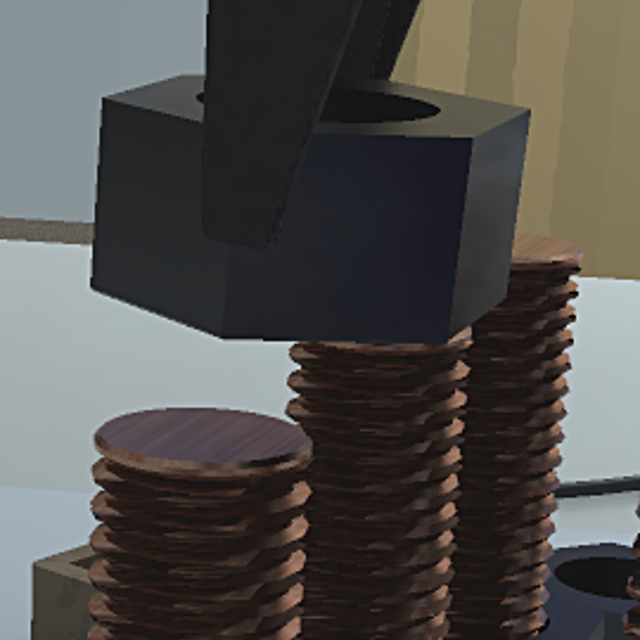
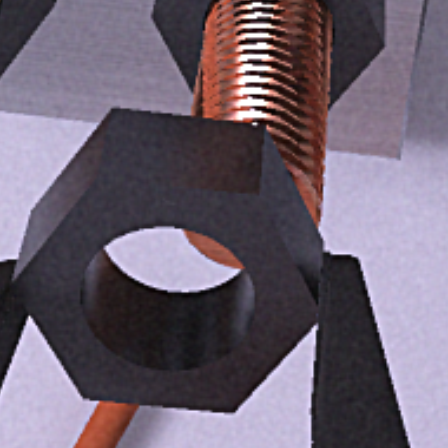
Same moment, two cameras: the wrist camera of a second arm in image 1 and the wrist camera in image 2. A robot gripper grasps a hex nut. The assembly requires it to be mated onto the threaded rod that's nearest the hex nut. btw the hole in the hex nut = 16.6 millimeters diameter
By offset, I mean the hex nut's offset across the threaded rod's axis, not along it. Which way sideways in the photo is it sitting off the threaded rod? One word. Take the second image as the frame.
left
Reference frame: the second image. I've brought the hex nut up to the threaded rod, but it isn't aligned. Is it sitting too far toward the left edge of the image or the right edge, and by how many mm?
The left edge, 7 mm
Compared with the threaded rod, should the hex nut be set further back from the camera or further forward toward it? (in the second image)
Further back
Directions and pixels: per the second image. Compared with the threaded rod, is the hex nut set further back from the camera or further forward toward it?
Further forward
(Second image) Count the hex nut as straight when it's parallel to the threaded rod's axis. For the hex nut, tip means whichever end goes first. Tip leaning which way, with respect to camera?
Away from the camera.
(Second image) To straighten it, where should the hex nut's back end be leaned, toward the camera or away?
It should be leaned away from the camera.
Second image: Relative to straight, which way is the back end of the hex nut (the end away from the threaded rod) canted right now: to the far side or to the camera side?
Camera side
